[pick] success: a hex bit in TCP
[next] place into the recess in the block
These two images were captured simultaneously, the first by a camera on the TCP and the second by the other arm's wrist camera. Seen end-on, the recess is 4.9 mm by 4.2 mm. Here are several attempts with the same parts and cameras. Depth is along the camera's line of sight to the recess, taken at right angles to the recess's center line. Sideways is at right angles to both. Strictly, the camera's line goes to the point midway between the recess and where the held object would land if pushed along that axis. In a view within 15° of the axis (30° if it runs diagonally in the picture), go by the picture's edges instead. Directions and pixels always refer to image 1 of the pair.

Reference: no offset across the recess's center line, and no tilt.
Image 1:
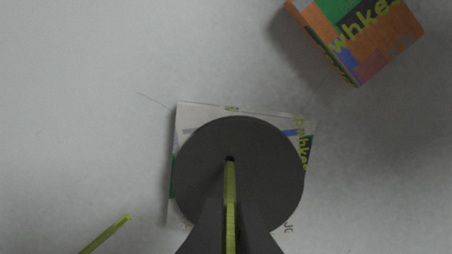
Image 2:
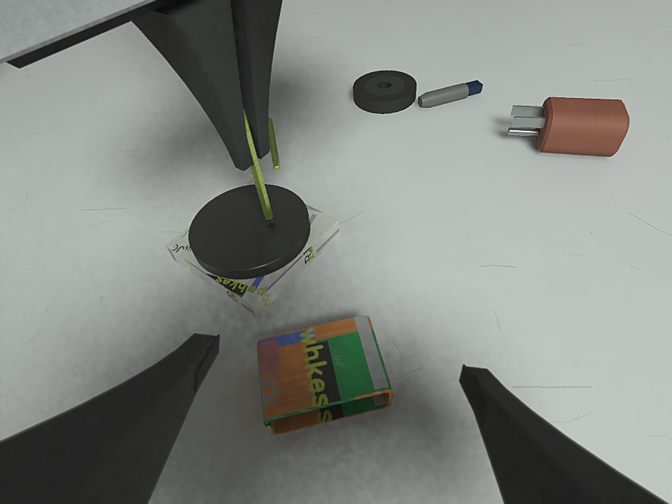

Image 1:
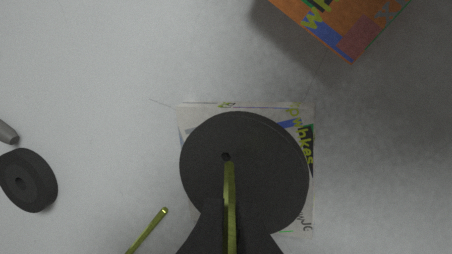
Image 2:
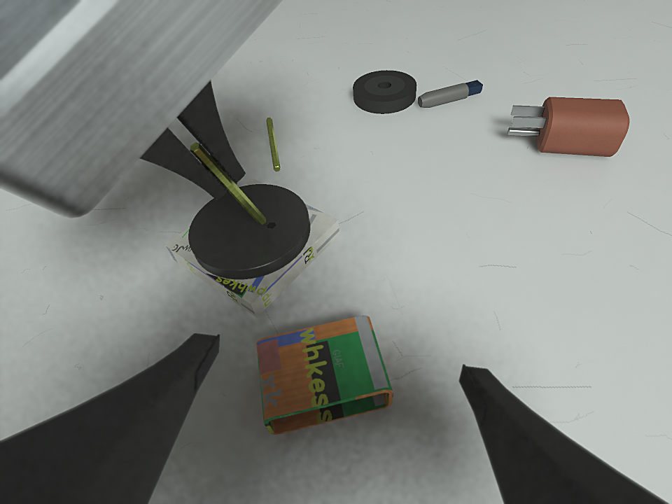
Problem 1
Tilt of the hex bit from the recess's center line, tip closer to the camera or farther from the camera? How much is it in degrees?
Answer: 15° farther
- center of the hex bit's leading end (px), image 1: (229, 165)
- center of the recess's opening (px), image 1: (225, 157)

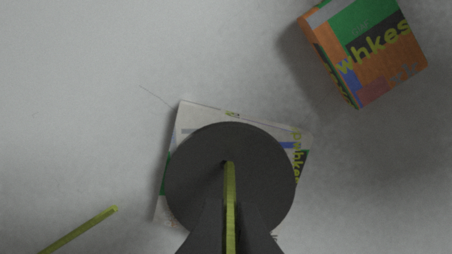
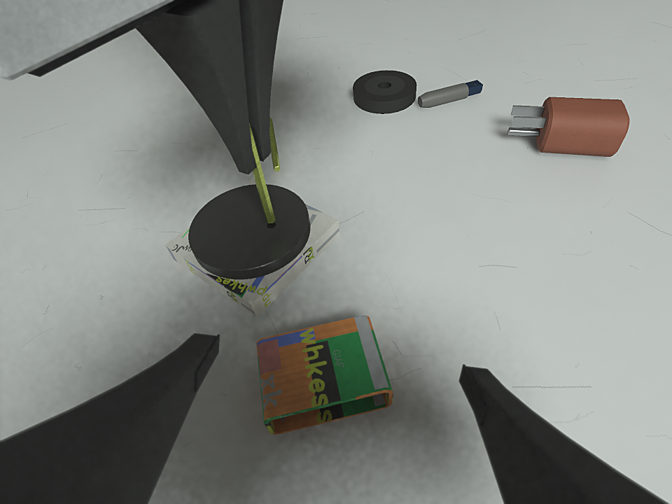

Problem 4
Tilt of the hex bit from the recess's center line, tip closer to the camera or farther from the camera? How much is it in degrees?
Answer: 0°

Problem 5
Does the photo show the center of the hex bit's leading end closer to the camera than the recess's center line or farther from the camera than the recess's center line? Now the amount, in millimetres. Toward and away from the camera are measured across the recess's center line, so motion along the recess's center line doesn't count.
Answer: 3 mm closer
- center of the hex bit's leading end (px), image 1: (229, 165)
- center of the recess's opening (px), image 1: (224, 165)

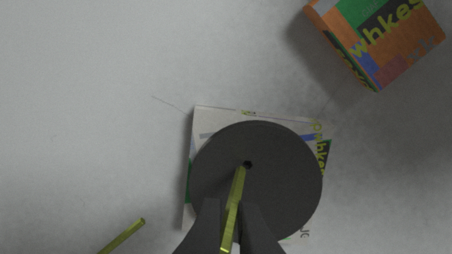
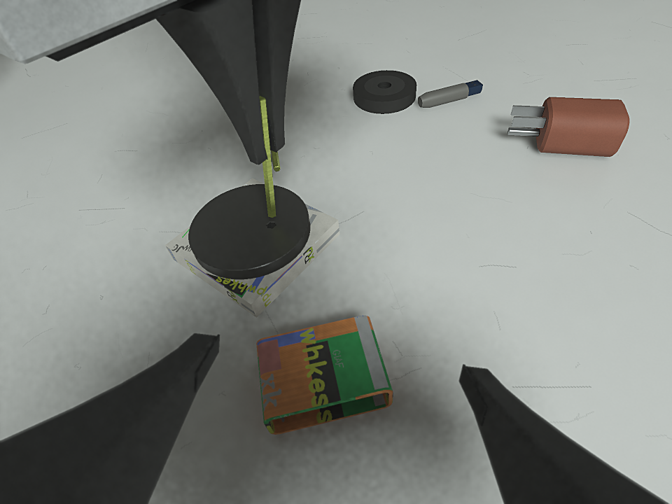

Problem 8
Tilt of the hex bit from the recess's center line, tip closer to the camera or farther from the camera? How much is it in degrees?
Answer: 4° farther

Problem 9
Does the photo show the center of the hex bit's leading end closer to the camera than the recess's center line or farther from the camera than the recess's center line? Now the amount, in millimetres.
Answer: 0 mm
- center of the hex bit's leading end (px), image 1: (241, 170)
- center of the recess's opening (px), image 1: (247, 165)
